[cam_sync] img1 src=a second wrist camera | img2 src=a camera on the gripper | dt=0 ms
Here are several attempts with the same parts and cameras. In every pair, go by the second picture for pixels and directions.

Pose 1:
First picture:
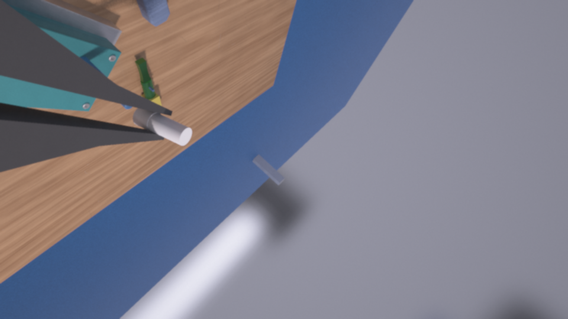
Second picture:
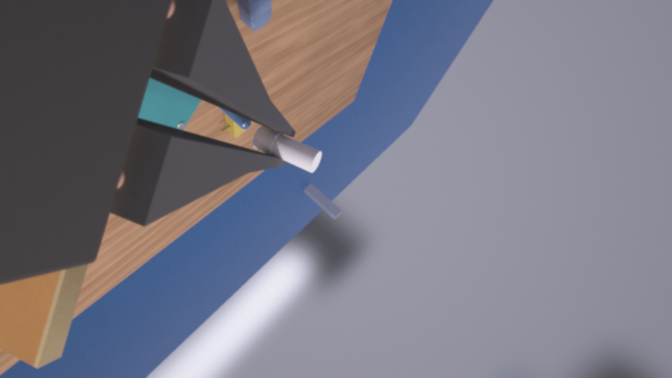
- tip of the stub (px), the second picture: x=247, y=125
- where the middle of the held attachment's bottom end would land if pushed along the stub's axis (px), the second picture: x=248, y=127

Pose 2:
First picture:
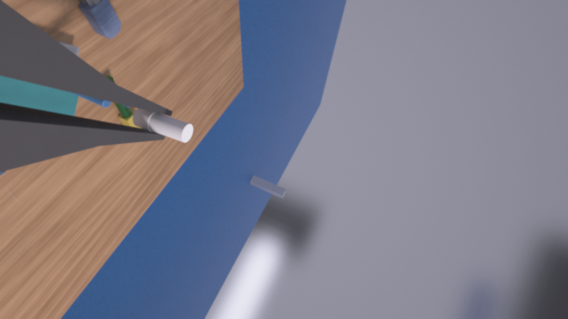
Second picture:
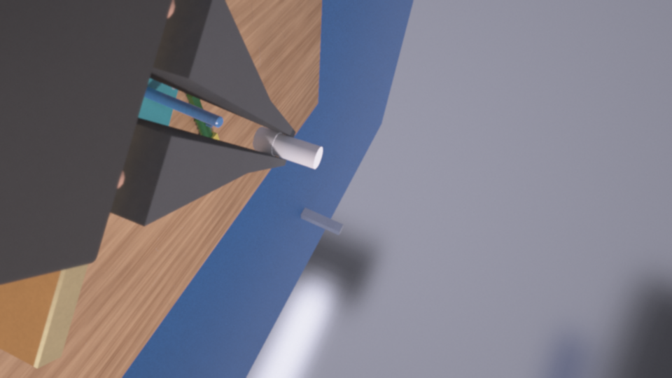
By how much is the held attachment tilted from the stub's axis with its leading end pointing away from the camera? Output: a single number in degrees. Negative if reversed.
0.2
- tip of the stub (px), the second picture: x=220, y=122
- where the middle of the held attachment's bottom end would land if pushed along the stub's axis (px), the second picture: x=224, y=123

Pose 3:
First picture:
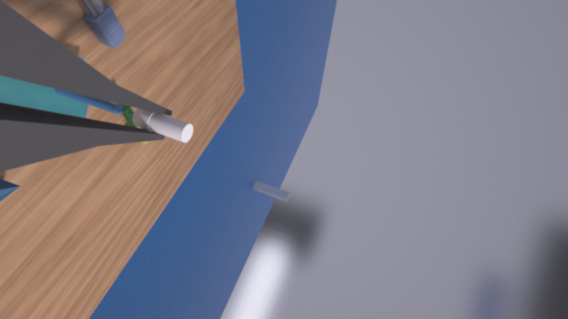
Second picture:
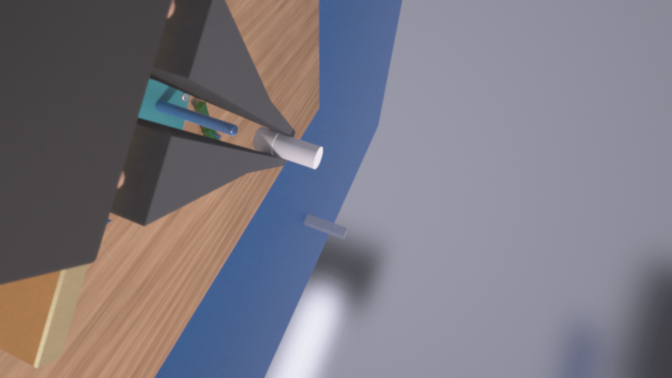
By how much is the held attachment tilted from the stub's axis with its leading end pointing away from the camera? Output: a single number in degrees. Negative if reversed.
0.0
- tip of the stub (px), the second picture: x=235, y=130
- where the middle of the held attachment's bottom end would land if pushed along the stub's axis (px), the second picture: x=238, y=131

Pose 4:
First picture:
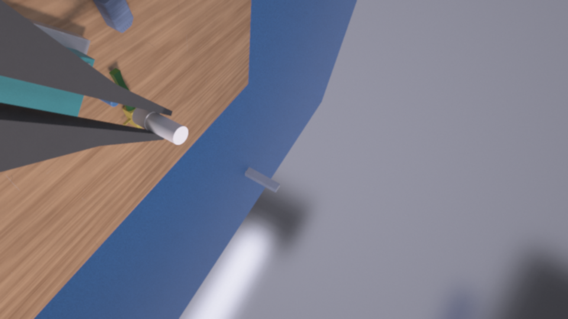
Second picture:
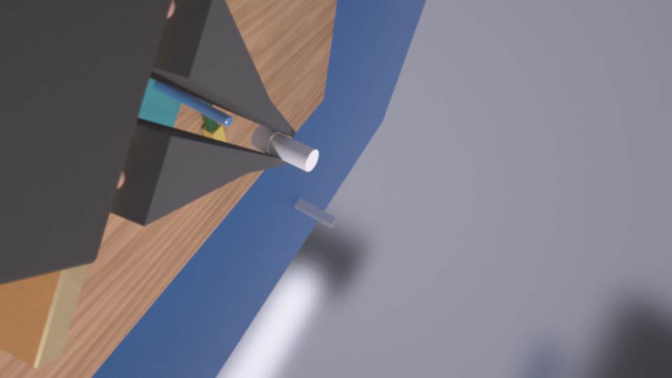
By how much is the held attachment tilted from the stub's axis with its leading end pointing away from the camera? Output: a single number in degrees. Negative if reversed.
9.9
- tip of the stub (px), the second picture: x=229, y=121
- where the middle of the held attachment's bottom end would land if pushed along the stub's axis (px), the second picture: x=233, y=122
